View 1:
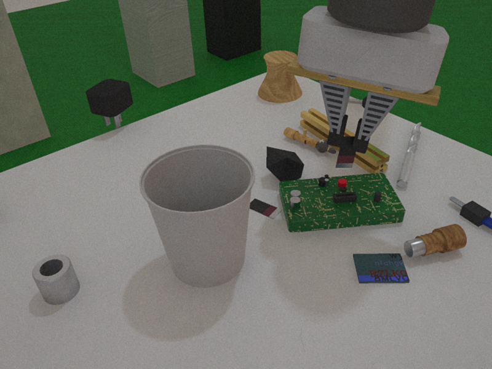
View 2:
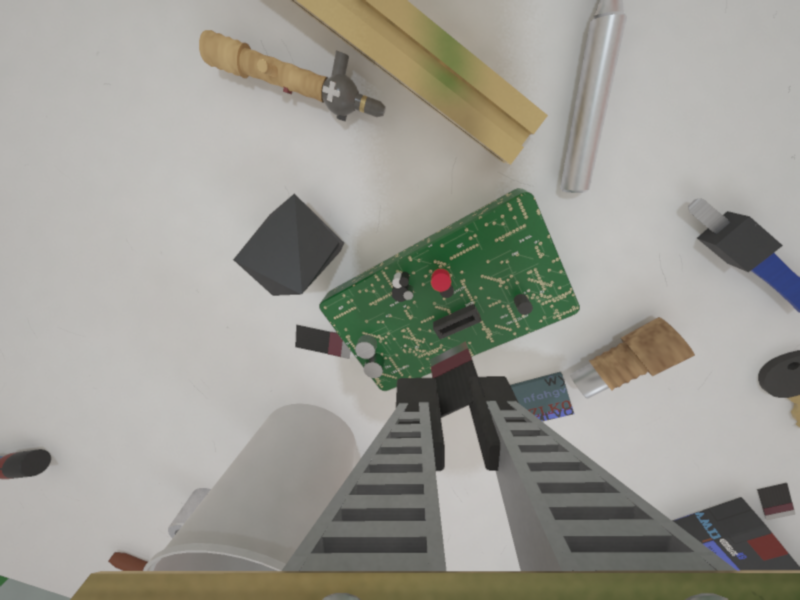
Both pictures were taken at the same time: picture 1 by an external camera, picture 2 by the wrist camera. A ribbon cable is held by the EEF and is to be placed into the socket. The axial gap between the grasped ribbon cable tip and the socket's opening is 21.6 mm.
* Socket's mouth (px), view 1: (345, 194)
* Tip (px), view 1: (343, 167)
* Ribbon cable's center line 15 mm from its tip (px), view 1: (347, 149)
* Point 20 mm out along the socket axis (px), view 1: (348, 173)
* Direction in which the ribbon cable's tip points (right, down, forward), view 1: [-0.08, 0.81, 0.58]
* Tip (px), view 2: (448, 351)
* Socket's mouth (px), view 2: (456, 325)
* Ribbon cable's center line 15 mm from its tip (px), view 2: (454, 380)
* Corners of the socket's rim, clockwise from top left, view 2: (439, 330), (472, 315), (475, 320), (441, 334)
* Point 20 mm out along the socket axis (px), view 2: (460, 357)
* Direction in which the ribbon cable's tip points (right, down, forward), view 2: [0.02, -0.36, 0.93]
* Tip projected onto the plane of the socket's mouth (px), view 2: (446, 317)
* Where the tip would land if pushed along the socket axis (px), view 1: (340, 191)
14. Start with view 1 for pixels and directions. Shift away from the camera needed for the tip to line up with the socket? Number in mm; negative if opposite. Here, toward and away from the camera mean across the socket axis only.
-3.8
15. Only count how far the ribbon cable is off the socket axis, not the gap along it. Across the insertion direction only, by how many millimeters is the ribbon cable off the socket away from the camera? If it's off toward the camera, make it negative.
+3.8 mm
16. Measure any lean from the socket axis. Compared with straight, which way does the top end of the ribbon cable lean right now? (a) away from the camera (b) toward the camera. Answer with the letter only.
a
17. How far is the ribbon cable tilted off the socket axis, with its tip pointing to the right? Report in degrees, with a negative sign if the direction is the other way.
-5.2
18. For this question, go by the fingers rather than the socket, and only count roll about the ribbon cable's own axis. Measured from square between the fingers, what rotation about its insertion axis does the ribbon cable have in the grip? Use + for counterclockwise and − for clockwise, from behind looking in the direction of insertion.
29.2°
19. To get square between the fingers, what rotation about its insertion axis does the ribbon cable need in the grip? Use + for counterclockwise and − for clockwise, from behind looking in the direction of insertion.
-29.2°
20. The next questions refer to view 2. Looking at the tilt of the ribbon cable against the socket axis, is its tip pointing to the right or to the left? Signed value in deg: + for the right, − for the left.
-5.0
